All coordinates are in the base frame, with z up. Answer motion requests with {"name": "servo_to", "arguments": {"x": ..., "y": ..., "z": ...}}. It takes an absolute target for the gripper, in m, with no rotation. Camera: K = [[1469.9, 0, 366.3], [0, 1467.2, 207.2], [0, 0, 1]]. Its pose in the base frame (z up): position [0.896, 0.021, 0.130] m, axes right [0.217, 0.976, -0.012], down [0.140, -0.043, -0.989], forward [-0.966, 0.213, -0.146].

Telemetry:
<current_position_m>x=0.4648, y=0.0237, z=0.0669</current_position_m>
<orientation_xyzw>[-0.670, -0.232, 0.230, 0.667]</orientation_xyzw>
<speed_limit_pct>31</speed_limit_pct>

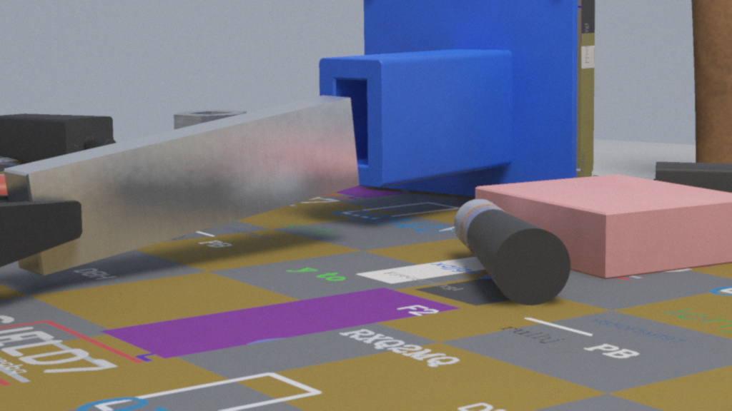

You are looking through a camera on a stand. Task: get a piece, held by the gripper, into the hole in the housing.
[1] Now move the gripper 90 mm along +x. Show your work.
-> Now at x=0.4648, y=0.0237, z=0.0669
Move by x=0.0900, y=0.0000, z=0.0000
x: 0.4648 + 0.0900 = 0.5548
y: 0.0237 + 0.0000 = 0.0237
z: 0.0669 + 0.0000 = 0.0669
Answer: {"name": "servo_to", "arguments": {"x": 0.5548, "y": 0.0237, "z": 0.0669}}

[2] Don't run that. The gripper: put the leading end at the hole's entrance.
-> {"name": "servo_to", "arguments": {"x": 0.4368, "y": 0.0324, "z": 0.0702}}
